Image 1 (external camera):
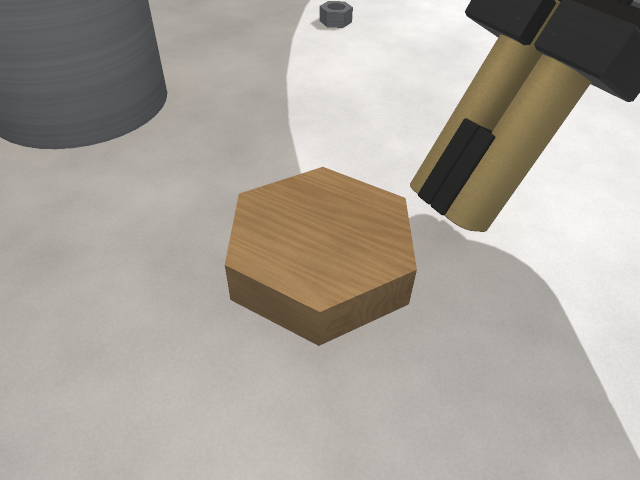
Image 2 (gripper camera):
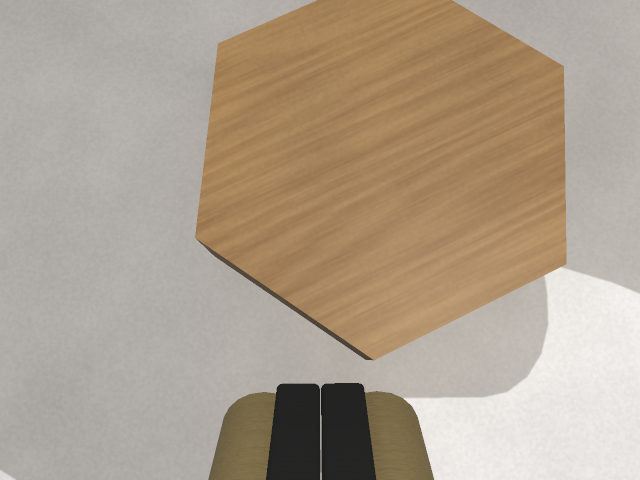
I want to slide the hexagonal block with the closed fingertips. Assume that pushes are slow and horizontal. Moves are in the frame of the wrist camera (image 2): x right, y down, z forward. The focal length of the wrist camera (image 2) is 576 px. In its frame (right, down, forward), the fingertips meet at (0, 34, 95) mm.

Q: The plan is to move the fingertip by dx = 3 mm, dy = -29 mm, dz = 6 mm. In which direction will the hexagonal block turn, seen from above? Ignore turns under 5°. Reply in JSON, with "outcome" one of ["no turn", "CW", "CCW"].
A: {"outcome": "no turn"}
